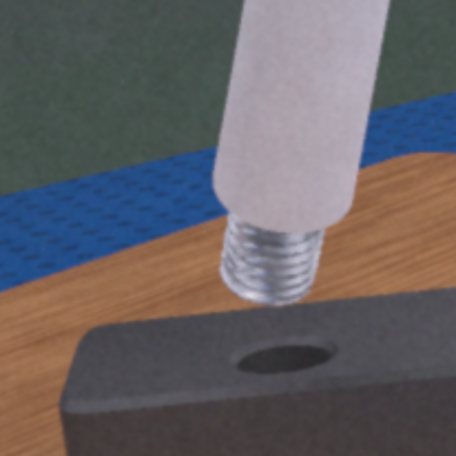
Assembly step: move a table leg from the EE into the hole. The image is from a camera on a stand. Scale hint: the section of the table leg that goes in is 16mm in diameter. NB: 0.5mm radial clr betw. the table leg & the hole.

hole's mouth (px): (283, 354)
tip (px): (266, 275)
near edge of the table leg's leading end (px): (265, 306)
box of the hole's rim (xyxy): [235, 338, 330, 371]
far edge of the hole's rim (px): (281, 339)
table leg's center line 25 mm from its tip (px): (287, 161)
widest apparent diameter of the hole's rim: 96 px
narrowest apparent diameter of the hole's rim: 31 px
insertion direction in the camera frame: [0.13, 0.96, 0.23]
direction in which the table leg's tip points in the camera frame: [-0.10, 0.76, 0.65]
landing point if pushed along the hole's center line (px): (278, 379)
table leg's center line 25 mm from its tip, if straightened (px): (248, 130)
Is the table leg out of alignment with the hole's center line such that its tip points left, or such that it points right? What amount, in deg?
13 degrees left
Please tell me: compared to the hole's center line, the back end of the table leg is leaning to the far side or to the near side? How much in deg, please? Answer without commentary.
27 degrees to the near side
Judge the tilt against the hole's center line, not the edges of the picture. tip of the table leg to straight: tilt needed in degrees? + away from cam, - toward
-27°
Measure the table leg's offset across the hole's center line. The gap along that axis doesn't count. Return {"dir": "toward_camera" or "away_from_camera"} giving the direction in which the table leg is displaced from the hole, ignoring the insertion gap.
{"dir": "toward_camera"}
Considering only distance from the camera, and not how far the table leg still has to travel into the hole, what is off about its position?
It is too close to the camera
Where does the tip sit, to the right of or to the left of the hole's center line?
left
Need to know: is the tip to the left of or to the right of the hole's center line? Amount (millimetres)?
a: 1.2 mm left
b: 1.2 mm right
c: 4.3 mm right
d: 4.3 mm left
a
